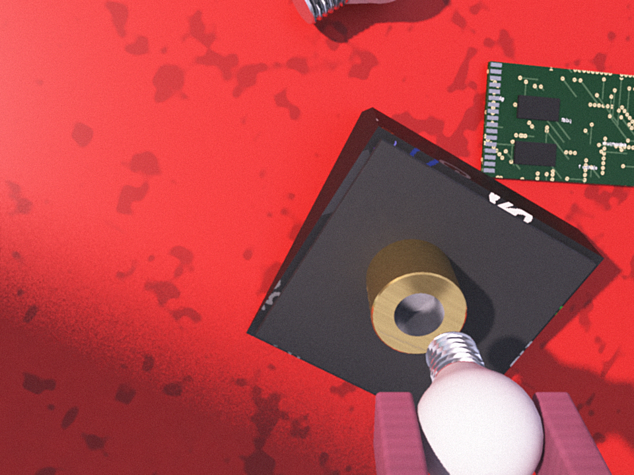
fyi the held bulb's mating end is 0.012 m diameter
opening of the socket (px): [419, 315]
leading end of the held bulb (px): [451, 352]
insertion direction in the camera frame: [0.00, -0.42, 0.91]
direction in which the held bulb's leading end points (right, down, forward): [0.00, -0.42, 0.91]
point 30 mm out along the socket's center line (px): [439, 391]
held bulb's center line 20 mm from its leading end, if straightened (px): [469, 409]
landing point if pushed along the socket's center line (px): [439, 314]

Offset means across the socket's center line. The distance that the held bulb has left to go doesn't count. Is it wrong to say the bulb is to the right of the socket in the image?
No

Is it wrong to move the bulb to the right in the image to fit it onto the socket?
Yes
